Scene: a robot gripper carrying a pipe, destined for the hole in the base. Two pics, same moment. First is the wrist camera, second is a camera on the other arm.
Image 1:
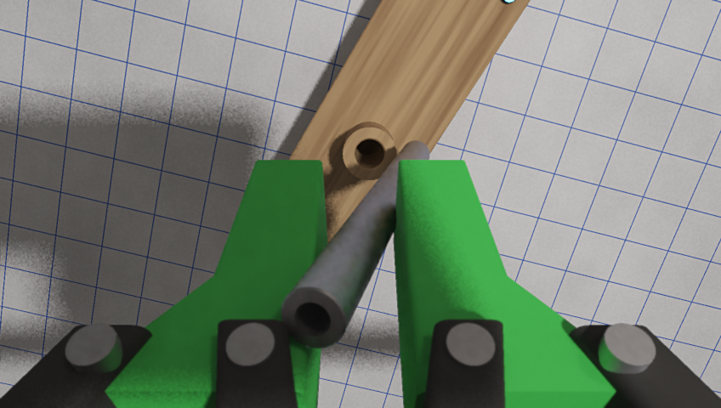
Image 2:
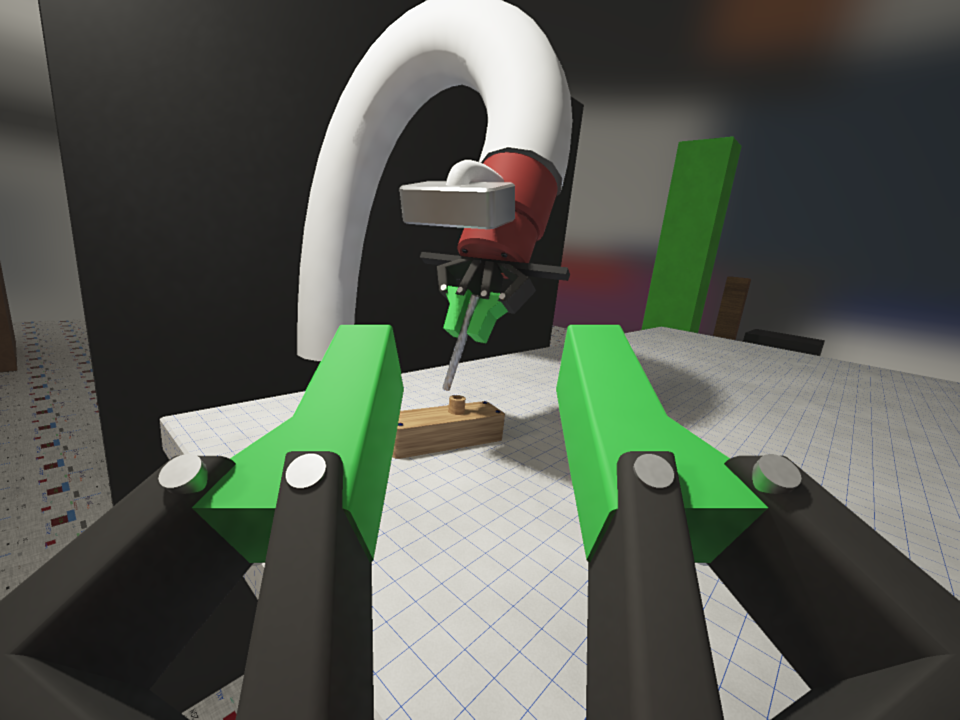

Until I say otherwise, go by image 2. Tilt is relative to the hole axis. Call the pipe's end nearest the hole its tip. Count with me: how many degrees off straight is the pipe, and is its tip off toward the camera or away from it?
5 degrees, away from the camera.
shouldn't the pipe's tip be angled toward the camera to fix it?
yes
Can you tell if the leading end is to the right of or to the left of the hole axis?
left
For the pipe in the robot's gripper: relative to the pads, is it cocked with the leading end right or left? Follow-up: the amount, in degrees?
13 degrees left
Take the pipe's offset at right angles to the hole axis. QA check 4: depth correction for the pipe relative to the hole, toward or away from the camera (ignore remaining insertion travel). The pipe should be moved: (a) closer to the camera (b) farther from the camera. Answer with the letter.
a
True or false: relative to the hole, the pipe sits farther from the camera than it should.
True
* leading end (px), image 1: (415, 154)
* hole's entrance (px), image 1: (369, 154)
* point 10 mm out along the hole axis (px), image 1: (370, 161)
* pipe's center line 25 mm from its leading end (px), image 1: (399, 180)
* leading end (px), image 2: (446, 388)
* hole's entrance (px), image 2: (457, 397)
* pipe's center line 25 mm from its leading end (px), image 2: (455, 361)
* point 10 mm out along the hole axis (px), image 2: (458, 385)
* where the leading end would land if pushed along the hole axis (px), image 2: (445, 394)
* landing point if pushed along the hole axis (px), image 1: (413, 151)
